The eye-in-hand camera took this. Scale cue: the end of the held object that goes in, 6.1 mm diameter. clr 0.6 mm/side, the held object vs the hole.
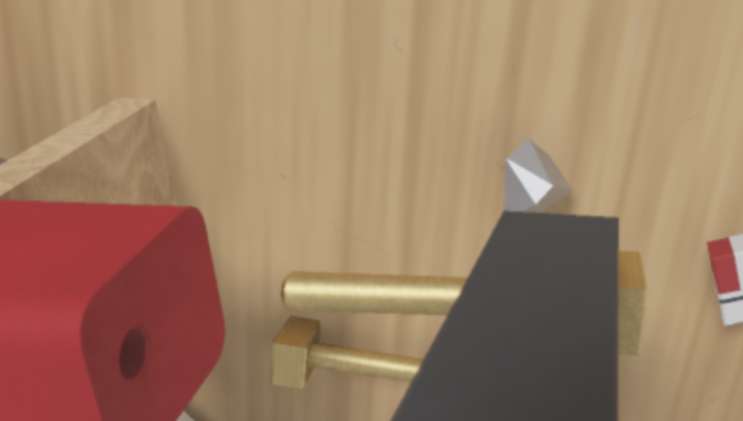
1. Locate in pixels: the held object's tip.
(285, 290)
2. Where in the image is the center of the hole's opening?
(136, 354)
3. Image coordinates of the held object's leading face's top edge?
(286, 276)
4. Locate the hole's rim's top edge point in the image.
(138, 328)
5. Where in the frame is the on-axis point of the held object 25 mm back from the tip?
(452, 296)
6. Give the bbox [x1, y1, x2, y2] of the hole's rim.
[121, 328, 149, 380]
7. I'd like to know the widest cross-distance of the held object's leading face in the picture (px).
28 px
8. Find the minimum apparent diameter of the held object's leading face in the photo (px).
9 px
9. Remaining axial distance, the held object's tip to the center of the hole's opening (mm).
18 mm
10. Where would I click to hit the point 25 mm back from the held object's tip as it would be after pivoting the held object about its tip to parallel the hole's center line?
(451, 295)
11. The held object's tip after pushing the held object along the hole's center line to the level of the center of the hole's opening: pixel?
(164, 287)
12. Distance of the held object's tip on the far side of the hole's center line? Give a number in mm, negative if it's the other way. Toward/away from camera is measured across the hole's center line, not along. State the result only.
6
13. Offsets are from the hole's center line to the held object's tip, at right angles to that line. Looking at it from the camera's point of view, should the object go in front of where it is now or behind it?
front
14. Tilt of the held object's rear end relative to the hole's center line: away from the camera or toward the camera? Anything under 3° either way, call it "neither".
neither
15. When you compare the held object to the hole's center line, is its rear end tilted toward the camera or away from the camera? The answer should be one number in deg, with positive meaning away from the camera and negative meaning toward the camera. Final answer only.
2.2
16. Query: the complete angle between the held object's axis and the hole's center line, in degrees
2.2°
